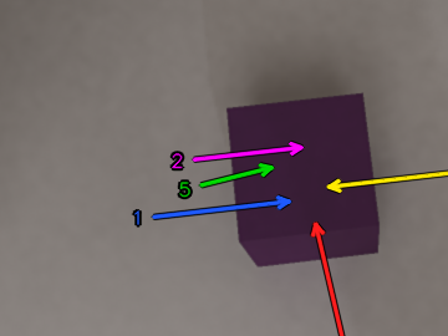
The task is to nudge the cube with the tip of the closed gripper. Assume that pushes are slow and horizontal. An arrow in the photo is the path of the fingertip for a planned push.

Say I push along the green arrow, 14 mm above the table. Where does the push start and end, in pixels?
From (201, 185) to (271, 167)

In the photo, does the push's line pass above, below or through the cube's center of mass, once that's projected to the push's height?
Above it

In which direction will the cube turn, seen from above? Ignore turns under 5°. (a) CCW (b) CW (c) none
b
